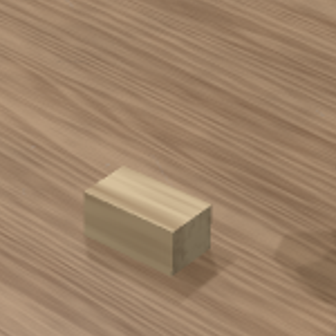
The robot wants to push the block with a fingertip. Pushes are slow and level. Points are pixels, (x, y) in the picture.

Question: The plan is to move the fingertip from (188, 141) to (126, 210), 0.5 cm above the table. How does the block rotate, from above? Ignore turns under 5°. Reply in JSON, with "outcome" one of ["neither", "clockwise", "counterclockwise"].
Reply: {"outcome": "counterclockwise"}
